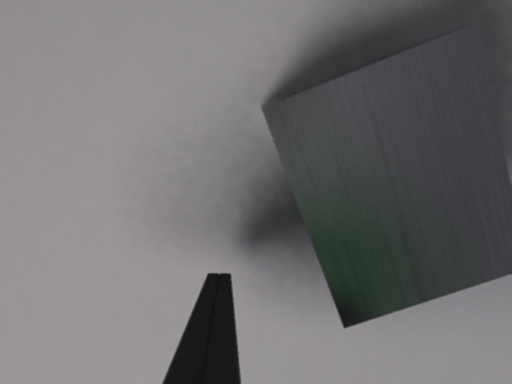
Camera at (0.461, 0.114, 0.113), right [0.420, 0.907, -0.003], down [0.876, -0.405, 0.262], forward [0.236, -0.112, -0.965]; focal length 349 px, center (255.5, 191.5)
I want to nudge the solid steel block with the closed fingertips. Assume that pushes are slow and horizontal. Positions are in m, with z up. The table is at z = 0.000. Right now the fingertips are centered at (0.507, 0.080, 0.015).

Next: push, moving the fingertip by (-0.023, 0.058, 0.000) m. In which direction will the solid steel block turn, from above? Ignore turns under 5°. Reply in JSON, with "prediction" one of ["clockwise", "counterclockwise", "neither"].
{"prediction": "clockwise"}

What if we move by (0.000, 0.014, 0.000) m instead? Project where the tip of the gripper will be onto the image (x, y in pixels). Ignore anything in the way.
(260, 266)
